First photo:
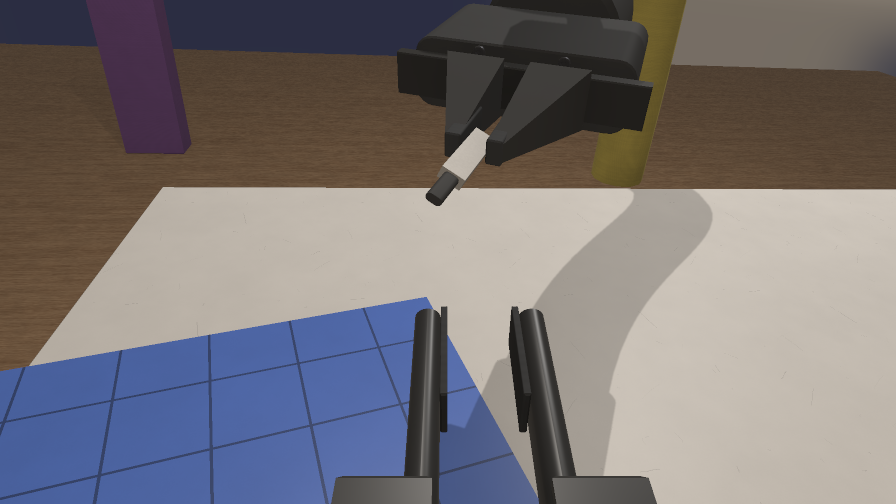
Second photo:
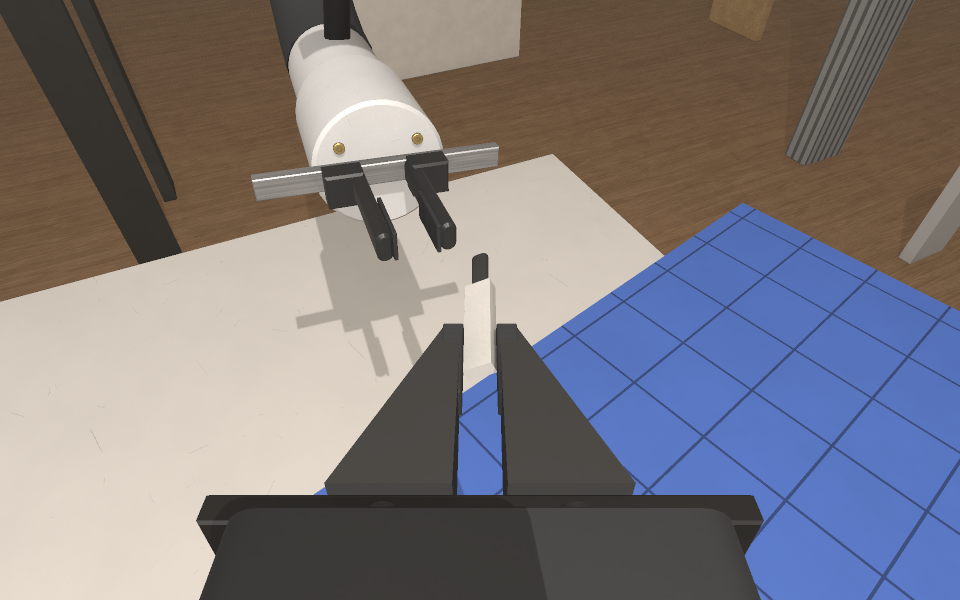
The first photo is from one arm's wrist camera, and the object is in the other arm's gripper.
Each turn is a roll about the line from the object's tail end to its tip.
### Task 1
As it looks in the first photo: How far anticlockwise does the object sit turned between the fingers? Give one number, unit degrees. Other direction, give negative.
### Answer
-25
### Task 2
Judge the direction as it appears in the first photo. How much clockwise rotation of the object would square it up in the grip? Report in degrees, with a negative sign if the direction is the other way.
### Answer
-25
